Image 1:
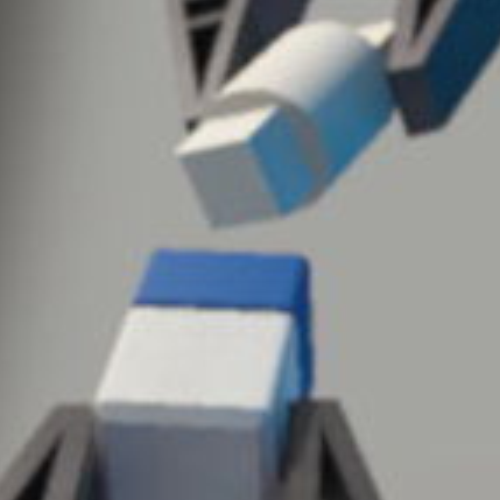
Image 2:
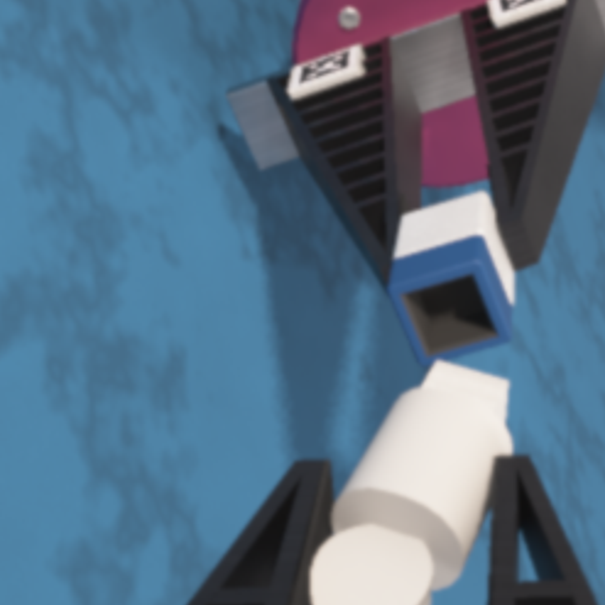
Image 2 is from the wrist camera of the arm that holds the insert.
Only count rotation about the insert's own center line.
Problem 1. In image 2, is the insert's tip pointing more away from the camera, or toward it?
Away
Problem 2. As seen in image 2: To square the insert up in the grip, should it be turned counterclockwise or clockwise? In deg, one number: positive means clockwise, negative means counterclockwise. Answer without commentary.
-6
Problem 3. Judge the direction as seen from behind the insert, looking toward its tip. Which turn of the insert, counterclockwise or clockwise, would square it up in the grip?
Counterclockwise
